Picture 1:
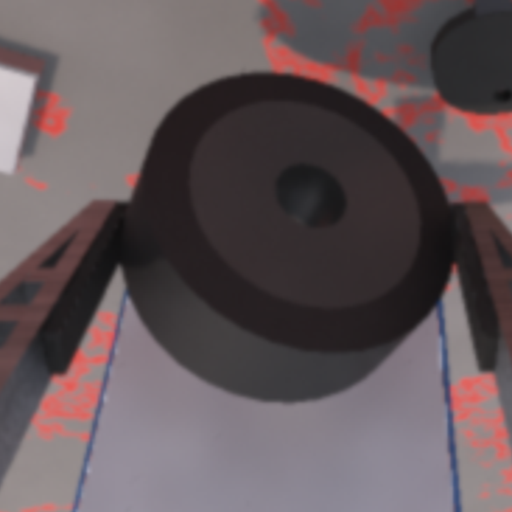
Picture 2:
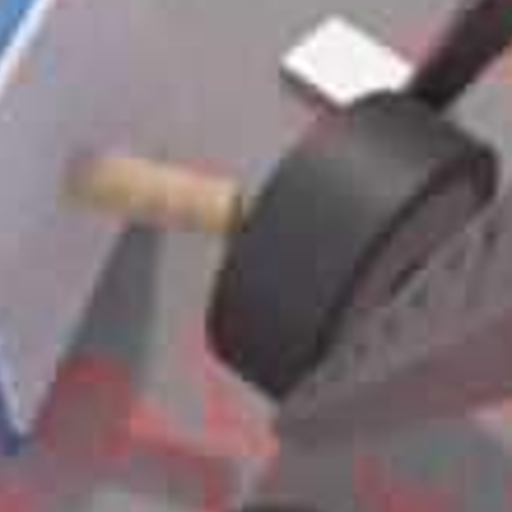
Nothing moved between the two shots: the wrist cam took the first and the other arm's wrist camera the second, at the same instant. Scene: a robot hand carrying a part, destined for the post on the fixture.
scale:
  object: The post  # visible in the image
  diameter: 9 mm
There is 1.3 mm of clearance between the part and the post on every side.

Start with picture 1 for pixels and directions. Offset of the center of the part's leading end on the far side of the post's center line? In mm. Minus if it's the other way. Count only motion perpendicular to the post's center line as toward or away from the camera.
0.7
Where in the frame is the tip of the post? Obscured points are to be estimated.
(288, 293)
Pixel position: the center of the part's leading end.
(274, 254)
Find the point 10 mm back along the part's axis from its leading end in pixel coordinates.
(294, 222)
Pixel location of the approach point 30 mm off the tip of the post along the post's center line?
(279, 188)
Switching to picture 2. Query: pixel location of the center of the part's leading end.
(310, 226)
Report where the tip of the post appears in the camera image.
(234, 215)
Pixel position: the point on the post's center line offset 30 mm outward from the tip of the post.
(423, 266)
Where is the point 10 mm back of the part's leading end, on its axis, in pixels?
(361, 261)
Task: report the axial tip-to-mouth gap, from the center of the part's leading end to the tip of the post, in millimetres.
11.6
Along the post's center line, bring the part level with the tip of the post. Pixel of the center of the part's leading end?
(238, 207)
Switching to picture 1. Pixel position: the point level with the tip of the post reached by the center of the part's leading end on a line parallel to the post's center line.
(277, 291)
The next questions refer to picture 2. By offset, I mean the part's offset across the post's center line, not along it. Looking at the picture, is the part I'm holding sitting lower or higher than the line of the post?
higher
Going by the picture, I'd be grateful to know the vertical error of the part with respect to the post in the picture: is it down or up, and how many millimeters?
Up, 1.4 mm
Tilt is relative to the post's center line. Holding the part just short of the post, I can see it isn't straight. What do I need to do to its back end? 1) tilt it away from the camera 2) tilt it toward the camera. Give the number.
1
